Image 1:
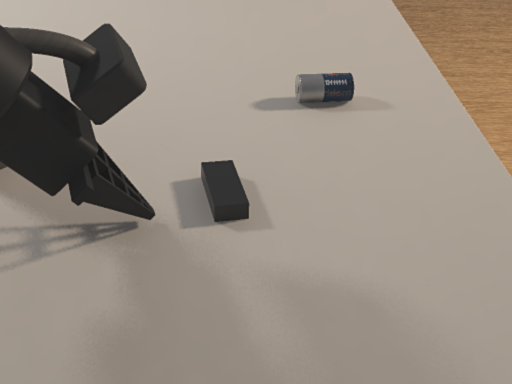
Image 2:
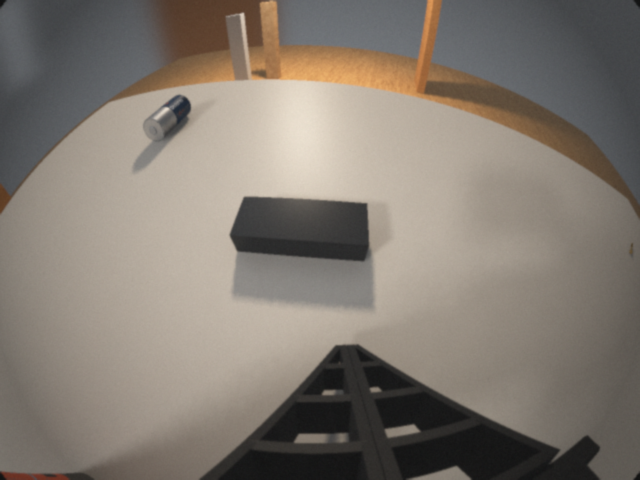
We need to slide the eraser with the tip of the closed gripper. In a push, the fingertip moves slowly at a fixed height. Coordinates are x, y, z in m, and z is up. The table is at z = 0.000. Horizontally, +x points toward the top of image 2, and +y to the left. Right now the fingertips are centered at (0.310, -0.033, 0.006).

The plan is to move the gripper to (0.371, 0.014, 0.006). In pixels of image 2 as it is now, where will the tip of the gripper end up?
(243, 219)

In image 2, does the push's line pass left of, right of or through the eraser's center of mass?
Left of it

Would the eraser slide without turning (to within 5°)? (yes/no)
no

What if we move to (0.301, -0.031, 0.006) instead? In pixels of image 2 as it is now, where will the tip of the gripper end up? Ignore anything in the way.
(341, 375)

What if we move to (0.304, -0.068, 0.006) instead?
(437, 357)

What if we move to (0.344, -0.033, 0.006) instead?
(342, 269)

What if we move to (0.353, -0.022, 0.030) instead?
(314, 214)
